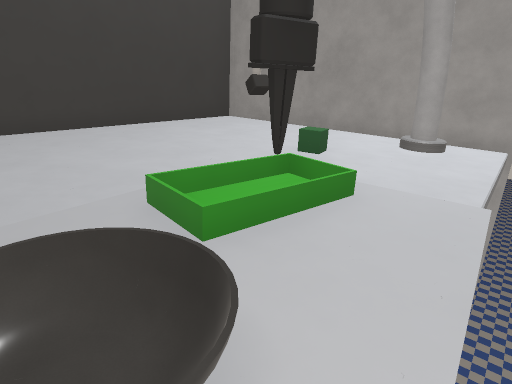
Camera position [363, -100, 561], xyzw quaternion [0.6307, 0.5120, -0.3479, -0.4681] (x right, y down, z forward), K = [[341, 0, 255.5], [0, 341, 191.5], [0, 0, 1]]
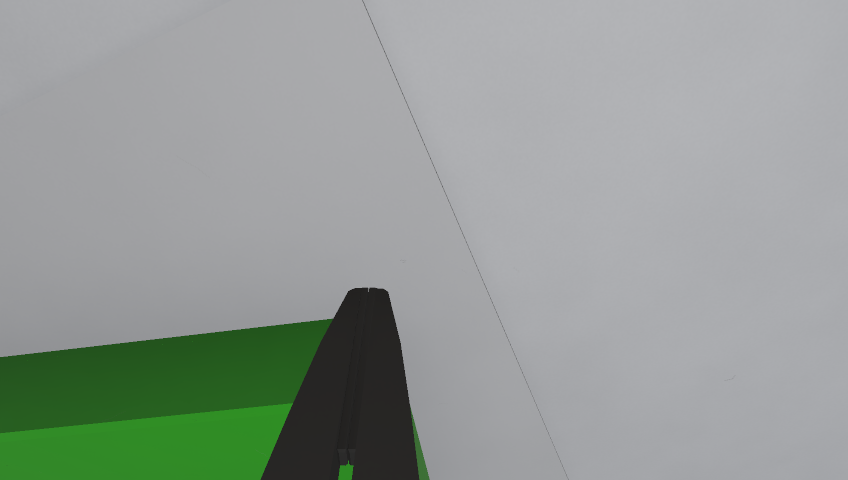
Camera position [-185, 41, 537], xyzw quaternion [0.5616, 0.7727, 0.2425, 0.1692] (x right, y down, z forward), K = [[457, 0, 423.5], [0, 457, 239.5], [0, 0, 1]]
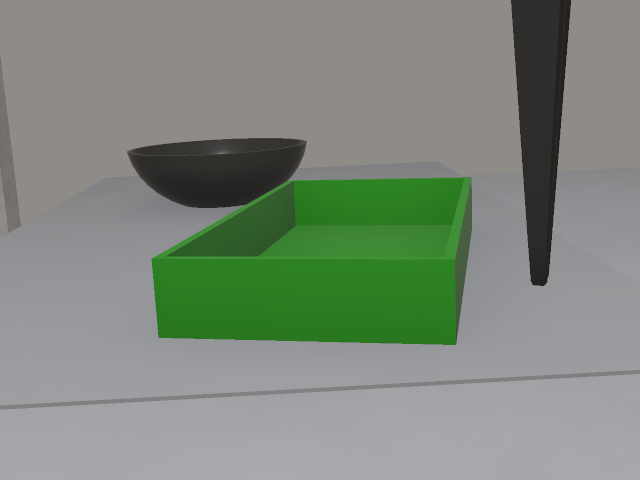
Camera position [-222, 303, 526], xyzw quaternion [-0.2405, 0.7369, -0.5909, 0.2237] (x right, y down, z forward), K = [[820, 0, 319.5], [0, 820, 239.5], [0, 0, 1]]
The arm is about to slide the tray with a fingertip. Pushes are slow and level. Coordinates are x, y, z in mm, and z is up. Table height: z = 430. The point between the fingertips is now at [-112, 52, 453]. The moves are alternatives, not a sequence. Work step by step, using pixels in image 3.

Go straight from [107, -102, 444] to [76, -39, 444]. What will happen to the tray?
Center of mass: [349, 252]
Path: [314, 201] to [288, 222]
Looking along the push, its line passes 44 mm right of the center of mass.
Pushing on the right turns it counterclockwise.
Answer: It slides, and turns counterclockwise by about 10° (seen from above).

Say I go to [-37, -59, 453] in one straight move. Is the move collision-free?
Path of the gripper's tip: [539, 283] to [487, 213]
Height above the table: 23 mm to 23 mm
Nothing is in the way.
Answer: Yes.

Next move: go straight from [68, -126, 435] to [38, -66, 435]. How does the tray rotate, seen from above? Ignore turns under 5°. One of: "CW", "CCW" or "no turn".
Center of mass: [349, 252]
Path: [386, 212] to [371, 233]
Looking along the push, its line passes 1 mm left of the center of mass.
That leaves almost no lever to turn it.
Answer: no turn
